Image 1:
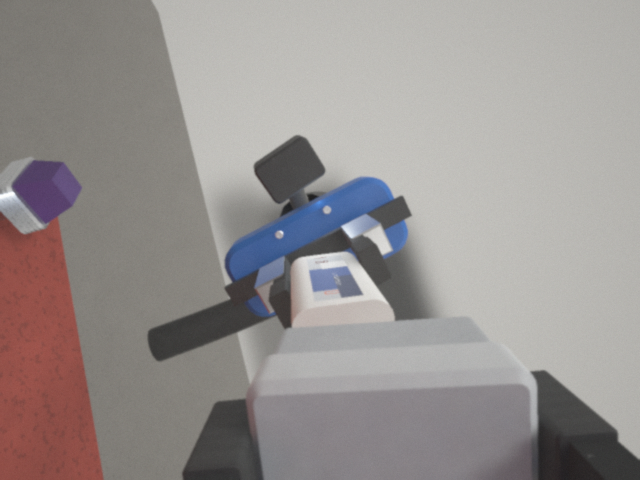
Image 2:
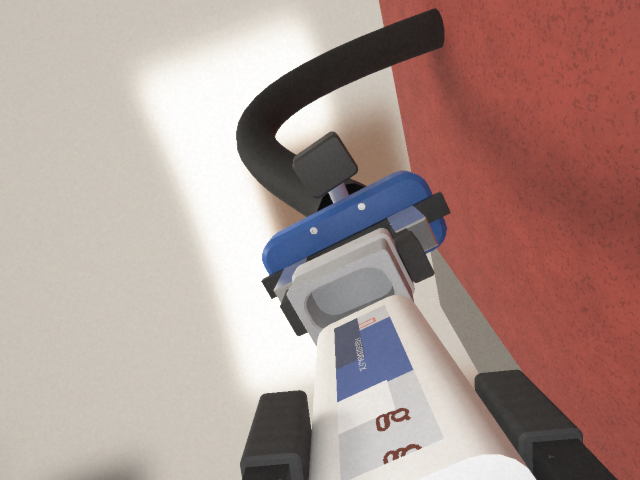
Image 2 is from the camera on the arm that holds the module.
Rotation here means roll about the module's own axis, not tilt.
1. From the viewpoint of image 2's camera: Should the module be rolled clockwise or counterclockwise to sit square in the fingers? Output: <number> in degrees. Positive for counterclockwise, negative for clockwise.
-21

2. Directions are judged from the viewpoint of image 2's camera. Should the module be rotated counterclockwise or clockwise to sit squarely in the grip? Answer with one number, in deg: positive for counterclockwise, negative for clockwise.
-21

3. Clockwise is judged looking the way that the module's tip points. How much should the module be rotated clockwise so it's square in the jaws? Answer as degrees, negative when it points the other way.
+21

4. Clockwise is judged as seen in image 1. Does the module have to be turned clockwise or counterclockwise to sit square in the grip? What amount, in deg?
21° counterclockwise
